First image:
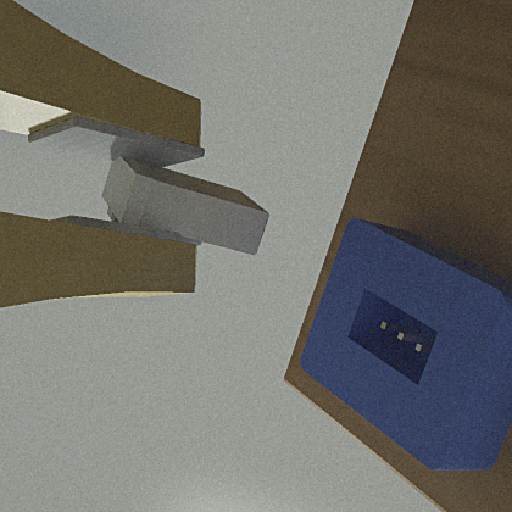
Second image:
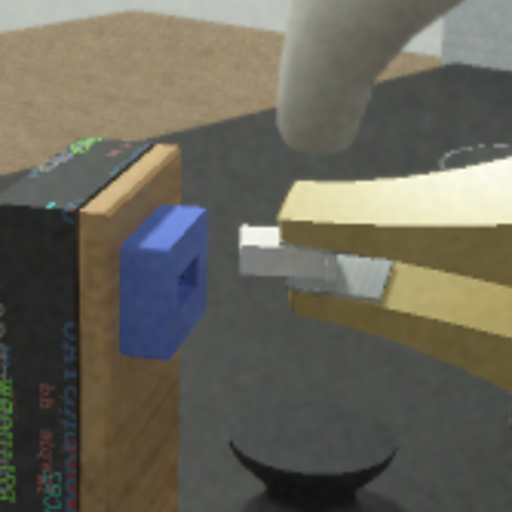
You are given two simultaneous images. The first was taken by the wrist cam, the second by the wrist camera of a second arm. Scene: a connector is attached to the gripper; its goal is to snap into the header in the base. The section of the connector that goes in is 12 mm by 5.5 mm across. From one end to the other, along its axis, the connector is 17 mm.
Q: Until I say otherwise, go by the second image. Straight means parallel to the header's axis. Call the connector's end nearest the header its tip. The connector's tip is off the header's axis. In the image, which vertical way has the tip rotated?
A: Down
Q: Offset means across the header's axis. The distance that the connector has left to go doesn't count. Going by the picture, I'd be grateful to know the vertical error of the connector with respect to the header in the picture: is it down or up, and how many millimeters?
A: Up, 6.5 mm
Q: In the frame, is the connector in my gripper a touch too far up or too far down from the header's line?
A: up
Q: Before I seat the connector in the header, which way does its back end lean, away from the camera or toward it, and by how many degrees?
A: Away from the camera, by 12.2 degrees.
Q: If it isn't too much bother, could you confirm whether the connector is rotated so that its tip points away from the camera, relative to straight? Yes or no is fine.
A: No
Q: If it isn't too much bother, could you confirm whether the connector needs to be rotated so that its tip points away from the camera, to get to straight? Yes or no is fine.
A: Yes
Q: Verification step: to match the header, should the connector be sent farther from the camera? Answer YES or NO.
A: NO
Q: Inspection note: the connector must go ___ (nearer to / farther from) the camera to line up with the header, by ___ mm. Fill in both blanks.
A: Nearer to, 28.0 mm
